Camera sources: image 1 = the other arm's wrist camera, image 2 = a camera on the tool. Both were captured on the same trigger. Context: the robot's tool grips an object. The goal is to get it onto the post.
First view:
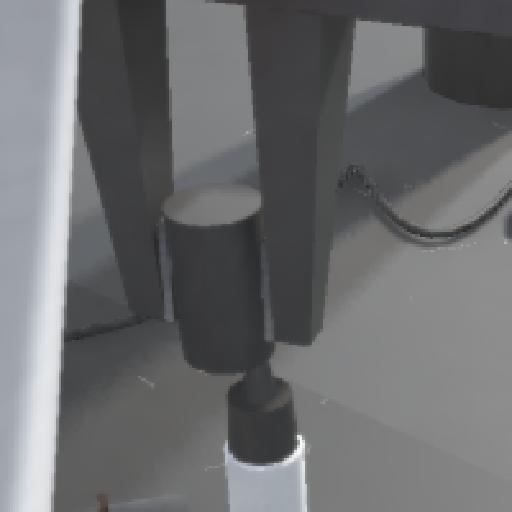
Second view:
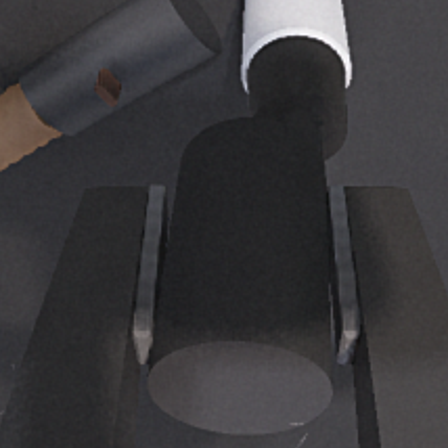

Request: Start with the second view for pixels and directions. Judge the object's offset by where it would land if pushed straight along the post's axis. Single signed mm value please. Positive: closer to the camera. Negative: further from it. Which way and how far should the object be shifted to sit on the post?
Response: -1

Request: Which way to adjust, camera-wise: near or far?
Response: Far.

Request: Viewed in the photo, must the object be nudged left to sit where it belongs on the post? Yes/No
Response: No
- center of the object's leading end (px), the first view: (229, 350)
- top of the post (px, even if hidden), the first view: (257, 358)
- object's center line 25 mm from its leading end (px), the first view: (215, 227)
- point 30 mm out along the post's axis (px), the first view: (245, 208)
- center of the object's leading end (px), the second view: (252, 172)
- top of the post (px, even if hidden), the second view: (300, 173)
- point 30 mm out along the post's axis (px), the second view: (307, 397)
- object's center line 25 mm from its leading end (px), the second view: (241, 351)
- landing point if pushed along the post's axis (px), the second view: (252, 170)
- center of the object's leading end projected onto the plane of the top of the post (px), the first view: (229, 351)

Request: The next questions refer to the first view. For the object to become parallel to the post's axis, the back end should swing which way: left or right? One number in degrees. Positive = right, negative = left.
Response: +1
